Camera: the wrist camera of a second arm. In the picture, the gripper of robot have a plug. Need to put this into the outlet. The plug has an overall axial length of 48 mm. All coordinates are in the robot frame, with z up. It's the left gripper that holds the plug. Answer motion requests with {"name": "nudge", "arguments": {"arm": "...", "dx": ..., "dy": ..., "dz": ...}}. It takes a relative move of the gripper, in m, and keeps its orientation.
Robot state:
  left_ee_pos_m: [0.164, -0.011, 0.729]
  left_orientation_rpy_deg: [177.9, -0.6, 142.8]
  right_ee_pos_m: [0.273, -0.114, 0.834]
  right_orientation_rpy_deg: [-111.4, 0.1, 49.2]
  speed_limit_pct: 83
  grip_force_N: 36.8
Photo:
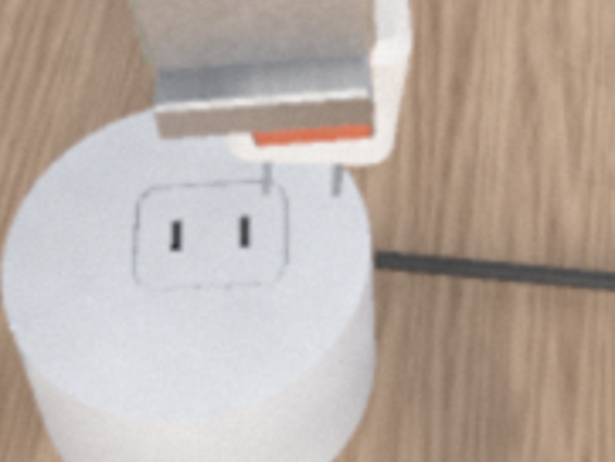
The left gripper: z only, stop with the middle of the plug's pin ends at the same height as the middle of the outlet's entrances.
{"name": "nudge", "arguments": {"arm": "left", "dx": 0.000, "dy": 0.000, "dz": -0.014}}
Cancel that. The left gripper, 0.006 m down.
{"name": "nudge", "arguments": {"arm": "left", "dx": 0.000, "dy": 0.000, "dz": -0.006}}
